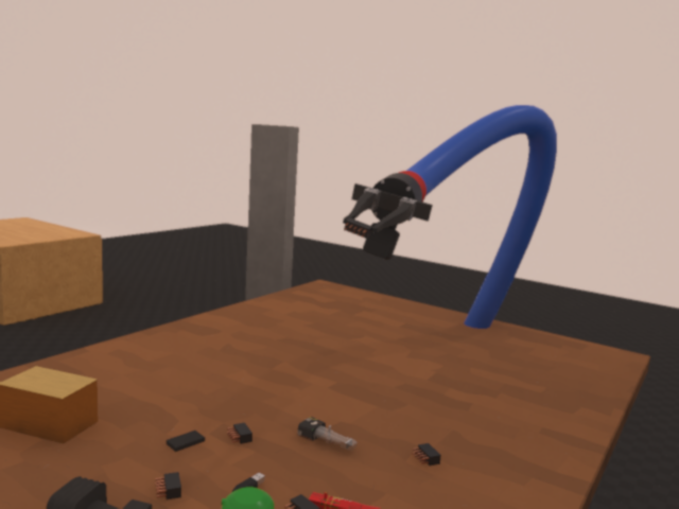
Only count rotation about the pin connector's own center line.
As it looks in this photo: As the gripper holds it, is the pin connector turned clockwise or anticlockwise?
Clockwise
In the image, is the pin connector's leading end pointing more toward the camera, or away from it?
Toward
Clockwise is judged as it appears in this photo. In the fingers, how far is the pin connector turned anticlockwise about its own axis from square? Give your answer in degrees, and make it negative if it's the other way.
-5
